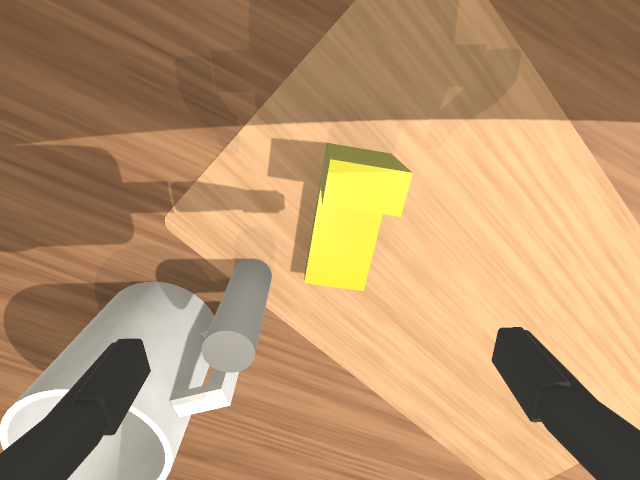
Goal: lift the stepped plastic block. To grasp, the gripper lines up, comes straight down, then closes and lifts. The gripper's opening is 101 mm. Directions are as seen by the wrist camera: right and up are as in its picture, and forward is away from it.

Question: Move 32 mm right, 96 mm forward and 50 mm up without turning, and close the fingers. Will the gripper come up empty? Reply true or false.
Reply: true
